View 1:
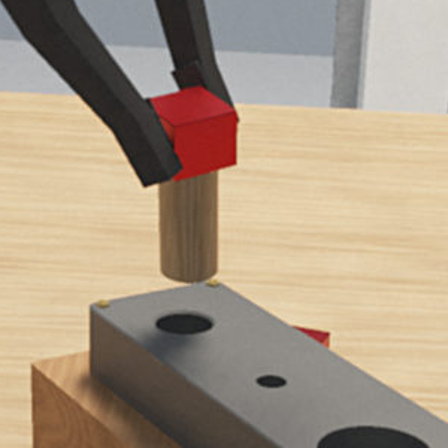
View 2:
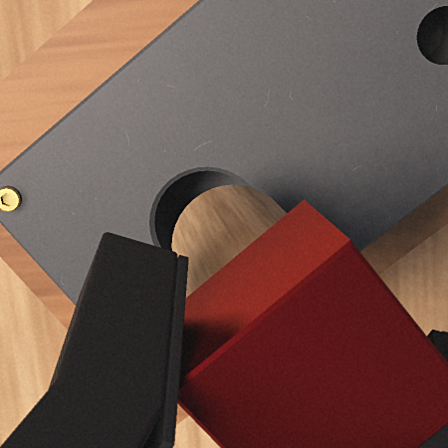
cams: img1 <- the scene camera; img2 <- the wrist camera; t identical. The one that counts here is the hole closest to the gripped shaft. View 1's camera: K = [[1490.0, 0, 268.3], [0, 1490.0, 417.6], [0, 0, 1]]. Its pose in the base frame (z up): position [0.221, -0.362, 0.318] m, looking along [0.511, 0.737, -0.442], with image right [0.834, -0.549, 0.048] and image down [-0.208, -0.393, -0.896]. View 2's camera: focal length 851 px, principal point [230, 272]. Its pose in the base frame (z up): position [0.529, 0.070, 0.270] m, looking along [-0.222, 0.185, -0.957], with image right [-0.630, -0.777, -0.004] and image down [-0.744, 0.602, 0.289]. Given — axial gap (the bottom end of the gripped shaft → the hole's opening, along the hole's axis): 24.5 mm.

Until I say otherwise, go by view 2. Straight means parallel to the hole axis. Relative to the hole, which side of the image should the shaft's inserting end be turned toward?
Right

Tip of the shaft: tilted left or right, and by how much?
Left by 10°

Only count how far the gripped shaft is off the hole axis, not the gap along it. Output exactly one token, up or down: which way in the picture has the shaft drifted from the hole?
up

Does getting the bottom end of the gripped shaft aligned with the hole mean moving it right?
No

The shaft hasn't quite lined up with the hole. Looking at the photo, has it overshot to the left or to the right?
It has overshot to the right.
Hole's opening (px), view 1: [184, 322]
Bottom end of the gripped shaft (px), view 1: [189, 268]
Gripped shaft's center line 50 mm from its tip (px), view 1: [188, 148]
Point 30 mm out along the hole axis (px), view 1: [185, 249]
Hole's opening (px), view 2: [207, 224]
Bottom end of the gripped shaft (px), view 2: [231, 244]
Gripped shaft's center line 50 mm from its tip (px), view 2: [294, 343]
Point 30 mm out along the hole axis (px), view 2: [202, 263]
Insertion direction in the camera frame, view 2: [0.00, -0.29, 0.96]
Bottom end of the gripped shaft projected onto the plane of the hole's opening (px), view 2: [232, 214]
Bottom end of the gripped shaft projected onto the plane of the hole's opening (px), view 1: [187, 327]
